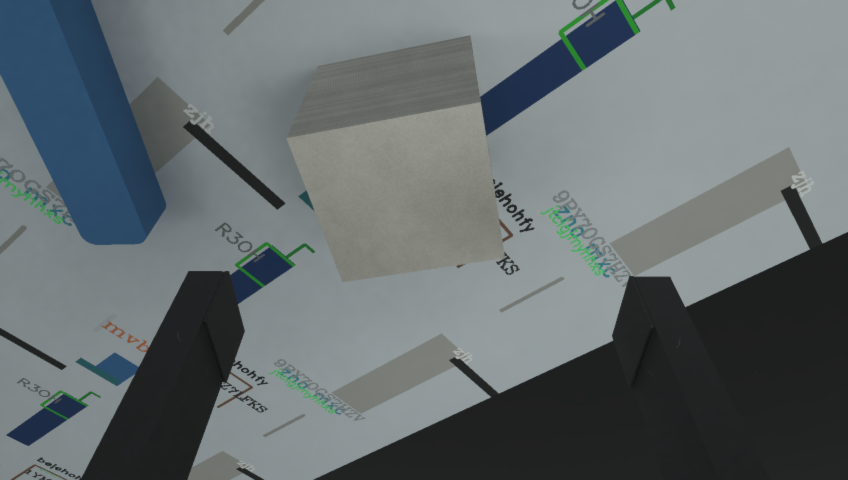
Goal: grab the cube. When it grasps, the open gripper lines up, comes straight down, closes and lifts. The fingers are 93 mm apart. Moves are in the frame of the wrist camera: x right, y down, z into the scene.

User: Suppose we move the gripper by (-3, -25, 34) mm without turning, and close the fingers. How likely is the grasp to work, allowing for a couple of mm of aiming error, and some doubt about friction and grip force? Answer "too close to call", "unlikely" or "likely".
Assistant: unlikely
